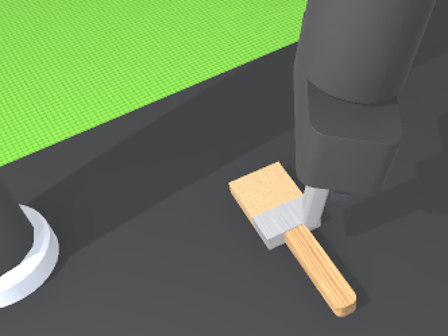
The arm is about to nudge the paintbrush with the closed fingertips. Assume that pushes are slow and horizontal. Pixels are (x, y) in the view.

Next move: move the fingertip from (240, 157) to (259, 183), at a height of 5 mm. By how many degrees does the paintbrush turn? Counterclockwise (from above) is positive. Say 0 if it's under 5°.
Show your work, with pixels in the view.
In the view, it goes mostly down.
The center of mass is at (290, 226).
The push's line passes through the center of mass.
Pushing down, through the center of mass, slides it with almost no turn.
Answer: 0
